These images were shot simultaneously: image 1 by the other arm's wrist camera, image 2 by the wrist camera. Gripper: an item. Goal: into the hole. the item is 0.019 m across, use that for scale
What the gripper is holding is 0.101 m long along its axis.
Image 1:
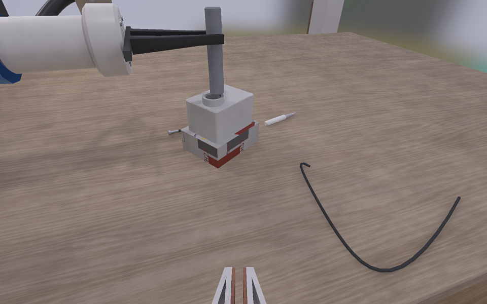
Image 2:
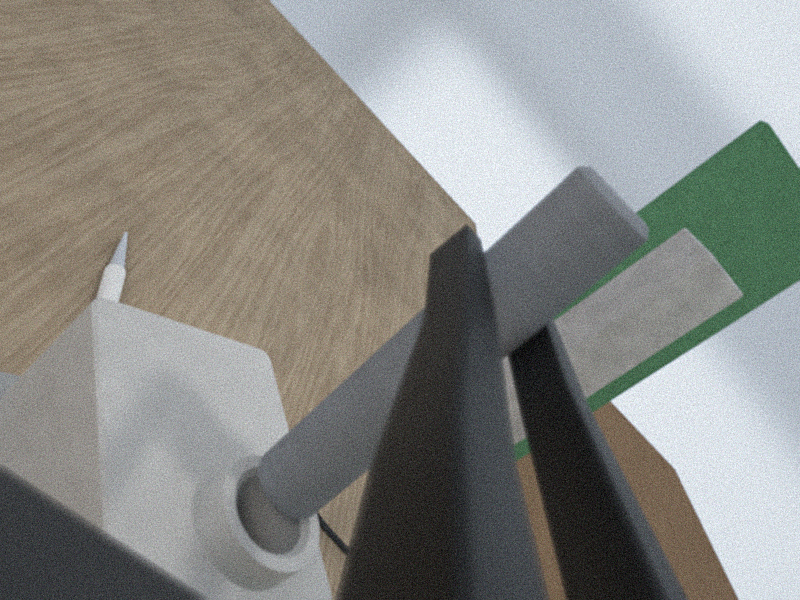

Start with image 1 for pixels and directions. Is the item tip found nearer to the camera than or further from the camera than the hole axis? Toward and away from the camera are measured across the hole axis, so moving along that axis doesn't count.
Further
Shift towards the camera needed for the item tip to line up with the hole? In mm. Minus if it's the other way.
2
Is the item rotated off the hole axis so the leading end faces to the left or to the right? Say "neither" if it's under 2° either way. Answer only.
neither
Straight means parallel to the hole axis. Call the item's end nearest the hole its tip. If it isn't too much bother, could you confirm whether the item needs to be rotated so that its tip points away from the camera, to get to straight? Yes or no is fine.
Yes
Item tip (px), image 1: (217, 93)
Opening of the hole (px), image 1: (213, 95)
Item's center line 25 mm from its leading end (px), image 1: (216, 74)
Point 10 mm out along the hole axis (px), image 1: (212, 88)
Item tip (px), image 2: (286, 486)
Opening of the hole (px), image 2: (274, 510)
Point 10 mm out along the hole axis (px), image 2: (302, 490)
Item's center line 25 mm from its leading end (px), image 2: (353, 428)
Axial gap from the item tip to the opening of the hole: 3 mm
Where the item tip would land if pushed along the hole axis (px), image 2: (278, 491)
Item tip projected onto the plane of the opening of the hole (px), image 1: (217, 95)
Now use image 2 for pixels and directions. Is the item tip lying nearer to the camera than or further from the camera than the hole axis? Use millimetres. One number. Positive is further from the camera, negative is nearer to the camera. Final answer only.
5
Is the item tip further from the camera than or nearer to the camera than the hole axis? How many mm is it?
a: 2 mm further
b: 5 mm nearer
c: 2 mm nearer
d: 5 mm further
d
